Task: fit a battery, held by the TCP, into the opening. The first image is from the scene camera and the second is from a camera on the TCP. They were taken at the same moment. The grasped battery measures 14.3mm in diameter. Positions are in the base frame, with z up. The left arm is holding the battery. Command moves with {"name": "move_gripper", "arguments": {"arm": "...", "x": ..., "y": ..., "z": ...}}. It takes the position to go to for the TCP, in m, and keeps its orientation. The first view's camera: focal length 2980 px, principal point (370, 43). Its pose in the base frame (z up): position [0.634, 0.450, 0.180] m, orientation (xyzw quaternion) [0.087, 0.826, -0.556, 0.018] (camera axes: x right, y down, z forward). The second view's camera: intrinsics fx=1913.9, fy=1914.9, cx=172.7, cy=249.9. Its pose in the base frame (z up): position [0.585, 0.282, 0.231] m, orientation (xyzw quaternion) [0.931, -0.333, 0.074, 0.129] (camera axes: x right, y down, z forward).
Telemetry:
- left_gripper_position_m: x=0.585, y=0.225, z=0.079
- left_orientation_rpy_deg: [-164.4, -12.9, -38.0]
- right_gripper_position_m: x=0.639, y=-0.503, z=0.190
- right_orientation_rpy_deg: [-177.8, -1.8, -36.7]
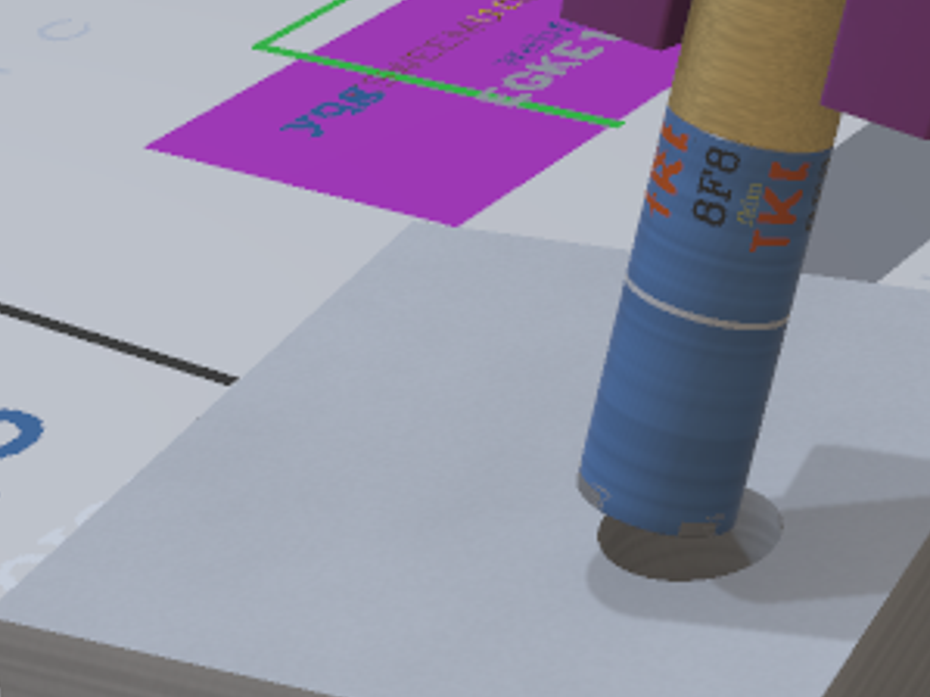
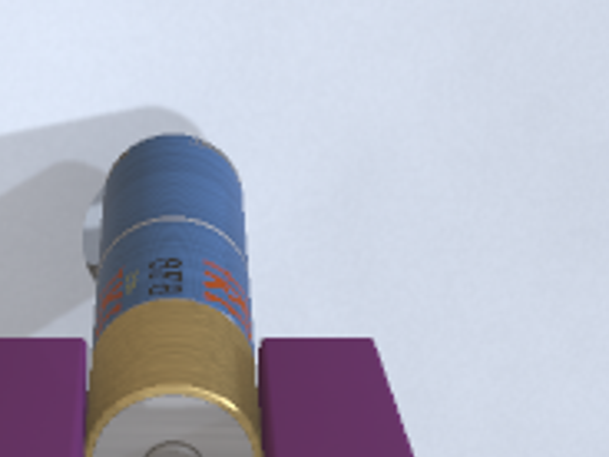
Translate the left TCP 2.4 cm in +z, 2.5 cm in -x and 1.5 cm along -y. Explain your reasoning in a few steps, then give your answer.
Now at x=0.585, y=0.225, z=0.079
Move by x=-0.025, y=-0.015, z=0.024
x: 0.585 - 0.025 = 0.560
y: 0.225 - 0.015 = 0.210
z: 0.079 + 0.024 = 0.103
Answer: {"name": "move_gripper", "arguments": {"arm": "left", "x": 0.560, "y": 0.210, "z": 0.103}}
